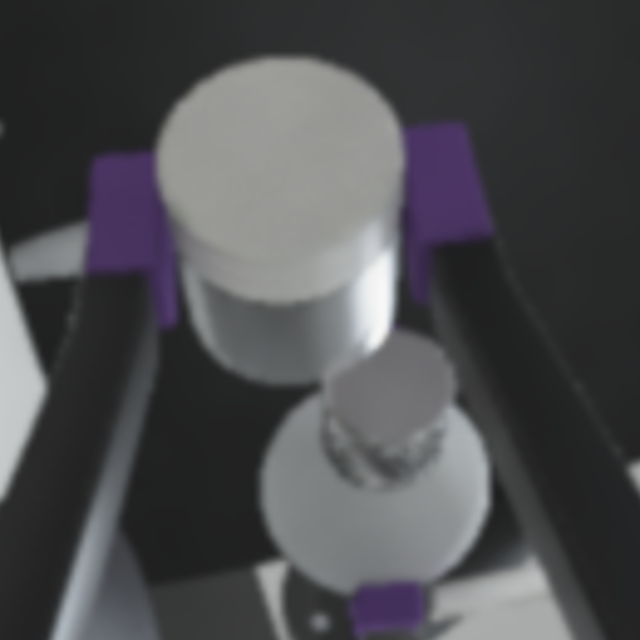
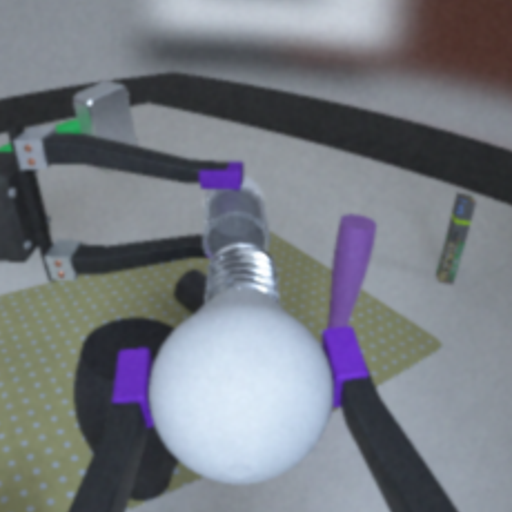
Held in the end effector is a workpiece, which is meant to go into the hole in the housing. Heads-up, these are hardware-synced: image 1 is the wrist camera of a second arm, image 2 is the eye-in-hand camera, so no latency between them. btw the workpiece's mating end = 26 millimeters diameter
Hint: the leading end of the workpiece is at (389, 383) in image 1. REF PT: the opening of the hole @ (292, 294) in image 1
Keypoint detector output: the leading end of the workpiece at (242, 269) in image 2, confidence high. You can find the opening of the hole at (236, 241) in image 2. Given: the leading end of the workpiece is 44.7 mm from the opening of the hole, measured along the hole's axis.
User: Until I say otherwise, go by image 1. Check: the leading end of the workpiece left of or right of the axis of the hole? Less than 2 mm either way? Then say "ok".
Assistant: right
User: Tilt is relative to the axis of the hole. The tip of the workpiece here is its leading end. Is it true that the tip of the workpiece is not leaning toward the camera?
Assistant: Yes
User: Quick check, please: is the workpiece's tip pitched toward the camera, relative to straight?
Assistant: No
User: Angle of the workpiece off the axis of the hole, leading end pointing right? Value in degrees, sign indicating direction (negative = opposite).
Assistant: +1
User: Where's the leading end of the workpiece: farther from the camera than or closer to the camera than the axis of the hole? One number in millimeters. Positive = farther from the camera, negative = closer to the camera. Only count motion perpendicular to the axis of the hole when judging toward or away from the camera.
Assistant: +3.4
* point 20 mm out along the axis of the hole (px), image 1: (296, 347)
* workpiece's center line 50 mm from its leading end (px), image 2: (241, 372)
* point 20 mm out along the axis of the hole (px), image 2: (237, 267)
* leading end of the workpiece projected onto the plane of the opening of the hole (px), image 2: (238, 209)
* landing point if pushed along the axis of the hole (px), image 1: (399, 273)
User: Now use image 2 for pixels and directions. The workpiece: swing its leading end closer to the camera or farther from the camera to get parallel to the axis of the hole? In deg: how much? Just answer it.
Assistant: farther, 1 deg
